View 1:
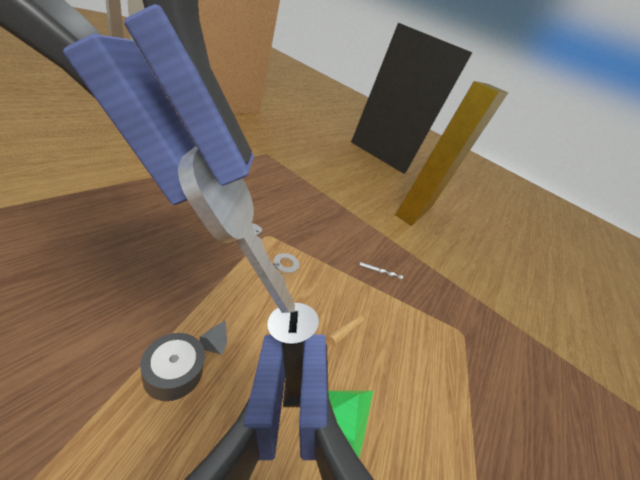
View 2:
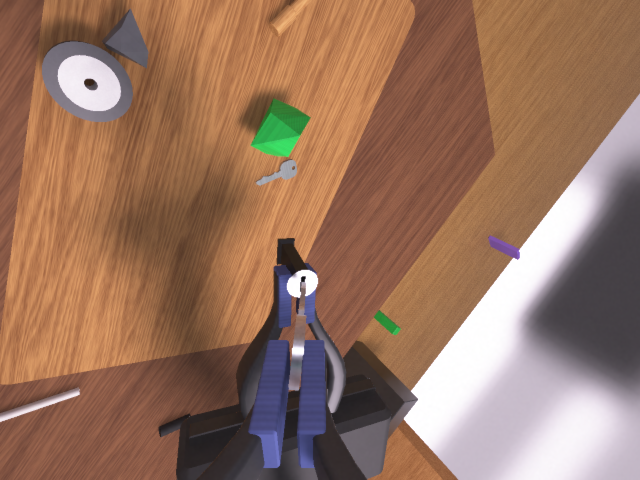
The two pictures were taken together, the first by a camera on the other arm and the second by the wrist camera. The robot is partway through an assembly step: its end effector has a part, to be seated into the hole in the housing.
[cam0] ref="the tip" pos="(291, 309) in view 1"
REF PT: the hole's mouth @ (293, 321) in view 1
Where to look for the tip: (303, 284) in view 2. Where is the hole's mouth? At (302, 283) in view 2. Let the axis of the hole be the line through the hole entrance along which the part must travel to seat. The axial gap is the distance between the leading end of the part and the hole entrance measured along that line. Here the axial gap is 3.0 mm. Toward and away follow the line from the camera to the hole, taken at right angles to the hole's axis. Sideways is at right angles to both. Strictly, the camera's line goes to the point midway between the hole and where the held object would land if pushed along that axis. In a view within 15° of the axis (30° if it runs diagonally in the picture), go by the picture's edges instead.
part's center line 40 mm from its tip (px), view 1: (212, 176)
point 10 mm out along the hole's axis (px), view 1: (291, 294)
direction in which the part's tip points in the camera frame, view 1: [0.34, 0.78, 0.52]
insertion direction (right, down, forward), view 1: [0.00, 0.83, 0.56]
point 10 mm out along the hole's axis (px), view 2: (309, 297)
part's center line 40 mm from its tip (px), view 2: (296, 359)
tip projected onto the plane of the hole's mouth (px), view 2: (301, 280)
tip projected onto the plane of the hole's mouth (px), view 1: (292, 316)

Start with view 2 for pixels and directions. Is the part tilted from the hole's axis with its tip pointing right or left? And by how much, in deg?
right, 18°

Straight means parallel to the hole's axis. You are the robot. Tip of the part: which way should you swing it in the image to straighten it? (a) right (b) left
b

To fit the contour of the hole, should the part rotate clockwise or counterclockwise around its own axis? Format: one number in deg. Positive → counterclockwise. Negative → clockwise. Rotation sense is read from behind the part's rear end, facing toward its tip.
1

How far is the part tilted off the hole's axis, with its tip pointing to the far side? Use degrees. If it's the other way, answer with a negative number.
10

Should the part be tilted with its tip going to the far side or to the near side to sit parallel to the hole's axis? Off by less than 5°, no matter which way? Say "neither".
near side

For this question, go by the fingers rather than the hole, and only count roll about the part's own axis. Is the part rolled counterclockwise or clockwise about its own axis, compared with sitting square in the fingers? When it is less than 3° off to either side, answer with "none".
clockwise

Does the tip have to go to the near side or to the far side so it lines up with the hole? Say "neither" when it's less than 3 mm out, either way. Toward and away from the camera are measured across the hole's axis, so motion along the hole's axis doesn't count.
neither
